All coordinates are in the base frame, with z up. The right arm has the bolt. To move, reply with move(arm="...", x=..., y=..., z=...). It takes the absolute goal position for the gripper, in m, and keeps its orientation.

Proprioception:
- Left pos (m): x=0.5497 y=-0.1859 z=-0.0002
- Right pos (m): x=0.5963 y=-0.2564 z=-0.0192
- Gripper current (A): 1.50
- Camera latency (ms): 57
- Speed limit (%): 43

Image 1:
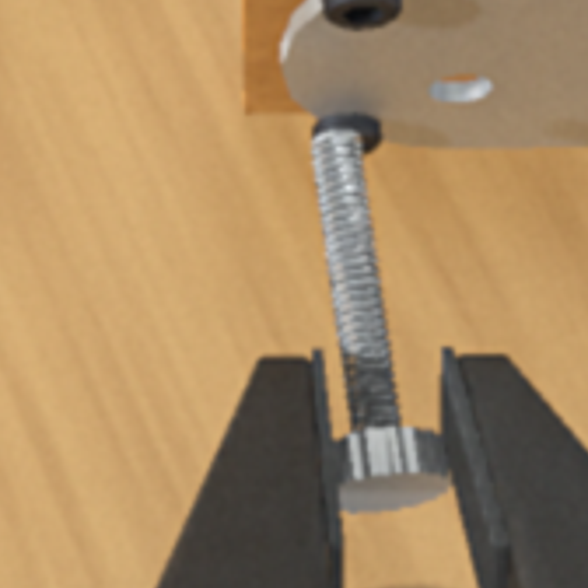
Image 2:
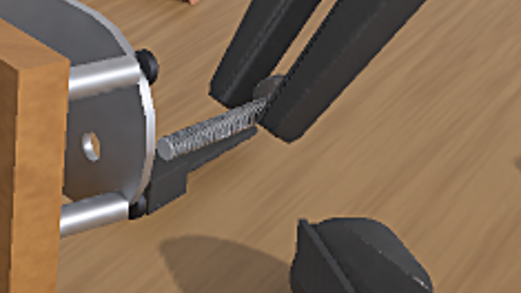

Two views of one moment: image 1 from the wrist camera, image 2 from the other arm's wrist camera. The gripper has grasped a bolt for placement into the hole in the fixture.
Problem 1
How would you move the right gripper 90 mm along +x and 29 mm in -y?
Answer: move(arm="right", x=0.6863, y=-0.2854, z=-0.0192)
